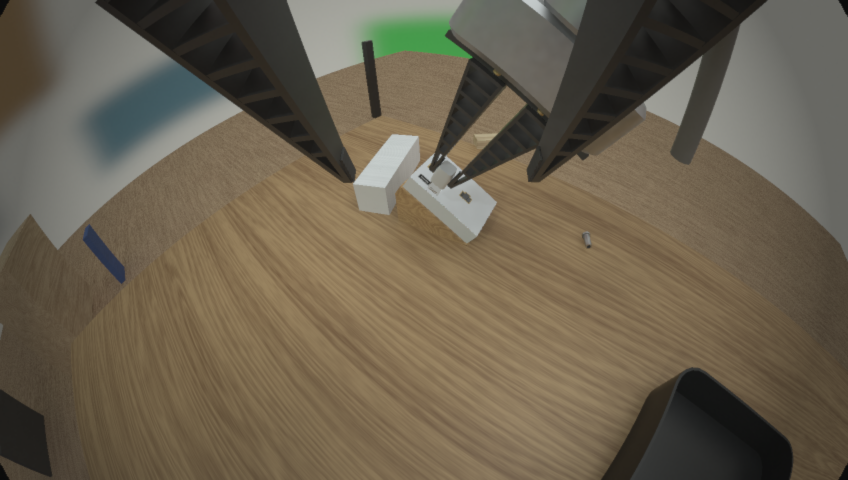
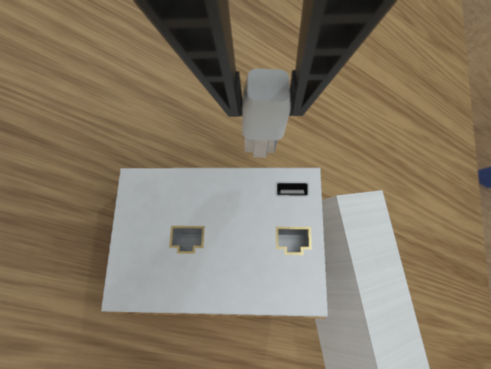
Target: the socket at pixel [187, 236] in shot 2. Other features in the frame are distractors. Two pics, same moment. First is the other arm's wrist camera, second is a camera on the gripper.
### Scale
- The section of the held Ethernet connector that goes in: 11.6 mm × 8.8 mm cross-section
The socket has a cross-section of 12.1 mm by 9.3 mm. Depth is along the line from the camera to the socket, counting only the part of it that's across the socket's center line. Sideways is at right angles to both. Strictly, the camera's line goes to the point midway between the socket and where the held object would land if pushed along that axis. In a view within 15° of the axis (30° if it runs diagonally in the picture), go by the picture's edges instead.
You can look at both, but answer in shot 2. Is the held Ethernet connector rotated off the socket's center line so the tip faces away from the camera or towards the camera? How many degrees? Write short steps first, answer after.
Tip at [259, 145]
30 mm back along its center line: [266, 95]
If it were straight, that would be at [257, 105]
The difference has a component of 6.1 px away from the camera
At about 2.9 px/mm, that's 6.1 / 2.9 = 2.1 mm
Its back end leans asin(2.1 / 30) = 4° that way, so its tip points towards the camera
=> 4° towards
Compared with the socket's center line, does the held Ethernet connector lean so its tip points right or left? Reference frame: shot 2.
left
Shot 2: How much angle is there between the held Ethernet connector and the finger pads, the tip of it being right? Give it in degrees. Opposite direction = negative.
-5
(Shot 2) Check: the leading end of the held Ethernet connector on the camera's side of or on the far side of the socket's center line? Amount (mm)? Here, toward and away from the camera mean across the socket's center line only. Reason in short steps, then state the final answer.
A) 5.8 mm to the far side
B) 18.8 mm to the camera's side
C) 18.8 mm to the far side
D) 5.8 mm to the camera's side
Shot 2: tip at [259, 145], socket at [187, 236]
Shot 1: tip at [434, 189], socket at [465, 197]
Let g be the gap along the axis, d the offset away from shot 2's camera, and s the offset to the right in shot 2
s ≈ 40.7 mm
In shot 2 it looks -2.6 mm out along the axis: 0.27 g + 0.81 d - 0.52 s = -2.6
In shot 1 it looks -16.3 mm out along the axis: 0.73 g - 0.57 d - 0.36 s = -16.3
Solving: g = 12.4 mm, d = 18.8 mm
=> C
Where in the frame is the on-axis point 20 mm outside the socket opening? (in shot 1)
[476, 187]
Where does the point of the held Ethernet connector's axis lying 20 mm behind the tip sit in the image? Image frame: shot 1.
[441, 177]
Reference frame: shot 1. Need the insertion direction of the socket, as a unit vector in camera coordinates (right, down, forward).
[-0.44, 0.39, 0.81]
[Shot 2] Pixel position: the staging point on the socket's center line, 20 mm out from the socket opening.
[174, 228]
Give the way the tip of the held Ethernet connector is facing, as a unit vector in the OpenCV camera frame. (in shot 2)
[-0.04, 0.41, 0.91]
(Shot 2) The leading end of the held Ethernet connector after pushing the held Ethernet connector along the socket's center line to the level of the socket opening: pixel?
[260, 157]
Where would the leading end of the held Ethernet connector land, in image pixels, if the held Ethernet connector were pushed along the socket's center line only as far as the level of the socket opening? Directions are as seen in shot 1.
[427, 196]
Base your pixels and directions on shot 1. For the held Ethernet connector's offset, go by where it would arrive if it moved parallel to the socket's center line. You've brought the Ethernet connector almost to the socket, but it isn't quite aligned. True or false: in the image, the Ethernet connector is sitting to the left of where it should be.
True
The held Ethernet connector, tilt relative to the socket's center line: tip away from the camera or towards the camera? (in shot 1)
away
